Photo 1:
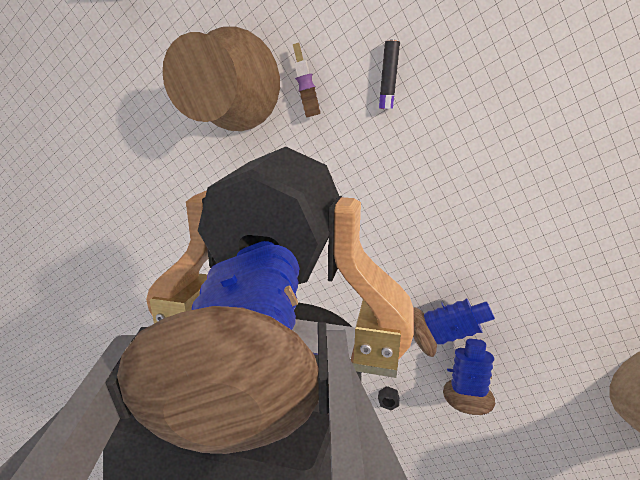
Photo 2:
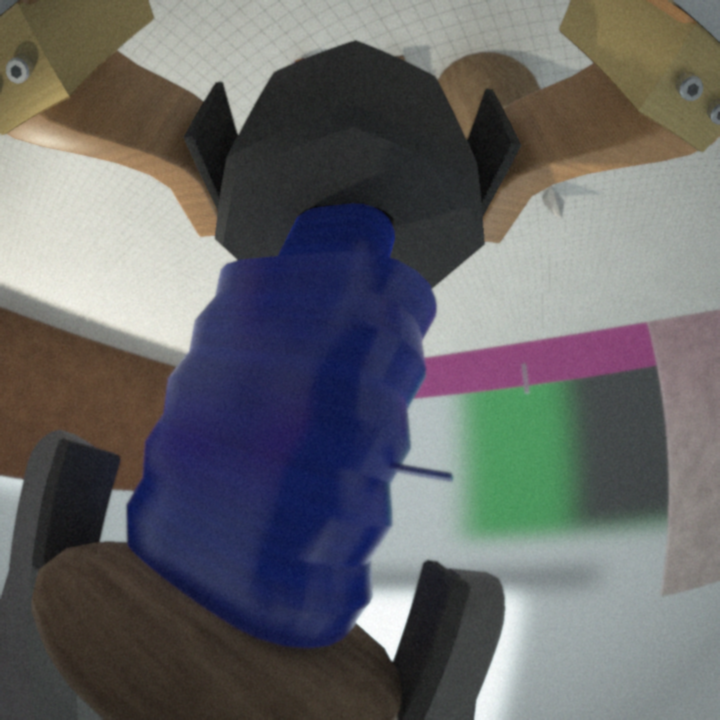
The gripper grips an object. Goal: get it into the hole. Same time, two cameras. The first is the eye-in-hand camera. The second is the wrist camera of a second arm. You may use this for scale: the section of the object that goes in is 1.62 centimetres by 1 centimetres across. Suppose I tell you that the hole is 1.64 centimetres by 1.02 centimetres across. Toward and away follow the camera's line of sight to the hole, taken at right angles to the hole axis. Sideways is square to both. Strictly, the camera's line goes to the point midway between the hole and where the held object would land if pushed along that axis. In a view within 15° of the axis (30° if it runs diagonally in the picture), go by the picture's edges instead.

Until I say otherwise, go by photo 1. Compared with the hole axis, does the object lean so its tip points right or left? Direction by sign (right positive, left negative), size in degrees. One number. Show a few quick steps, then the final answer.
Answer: Tip at (258, 255)
50 mm back along its center line: (228, 360)
If it were straight, that would be at (179, 354)
The difference has a component of 41.3 px right
At about 4.2 px/mm, that's 41.3 / 4.2 = 9.8 mm
Its tail end leans asin(9.8 / 50) = 11° that way, so its tip points left
Final answer: -11
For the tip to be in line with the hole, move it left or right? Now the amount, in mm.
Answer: 1.3 mm left
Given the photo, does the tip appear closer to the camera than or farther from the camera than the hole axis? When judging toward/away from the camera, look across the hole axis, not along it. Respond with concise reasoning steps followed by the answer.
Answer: Photo 1: tip at (258, 255), hole at (259, 248)
Photo 2: tip at (344, 228), hole at (345, 228)
Let g be the gap along the axis, d the offset away from photo 1's camera, and s the offset to the right in photo 1
s ≈ 1.3 mm
In photo 1 it looks 2.3 mm out along the axis: 0.59 g + 0.81 d - 0.01 s = 2.3
In photo 2 it looks 0.1 mm out along the axis: 0.72 g - 0.55 d - 0.42 s = 0.1
Solving: g = 2.0 mm, d = 1.4 mm
Final answer: farther
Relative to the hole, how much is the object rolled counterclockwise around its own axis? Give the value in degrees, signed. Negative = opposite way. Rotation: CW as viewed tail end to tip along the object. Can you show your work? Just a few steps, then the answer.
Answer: Across its tip, its midline runs from (239, 262) to (277, 248)
Matched to the hole, that would run from (237, 256) to (279, 255)
So it's rolled about 21° counterclockwise
Final answer: 21
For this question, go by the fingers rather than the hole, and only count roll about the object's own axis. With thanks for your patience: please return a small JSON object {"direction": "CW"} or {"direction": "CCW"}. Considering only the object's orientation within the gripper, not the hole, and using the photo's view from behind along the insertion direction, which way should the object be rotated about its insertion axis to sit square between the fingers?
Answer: {"direction": "CW"}
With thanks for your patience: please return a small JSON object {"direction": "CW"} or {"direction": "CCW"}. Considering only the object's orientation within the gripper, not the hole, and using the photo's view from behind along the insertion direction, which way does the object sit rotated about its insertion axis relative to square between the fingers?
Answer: {"direction": "CCW"}
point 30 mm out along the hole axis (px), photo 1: (220, 295)
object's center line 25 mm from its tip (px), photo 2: (287, 380)
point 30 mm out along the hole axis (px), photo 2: (340, 417)
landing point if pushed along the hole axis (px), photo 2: (344, 220)
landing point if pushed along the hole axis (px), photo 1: (260, 253)
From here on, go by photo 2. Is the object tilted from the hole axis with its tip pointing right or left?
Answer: right
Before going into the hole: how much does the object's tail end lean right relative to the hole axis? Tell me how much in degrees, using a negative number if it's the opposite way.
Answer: -14
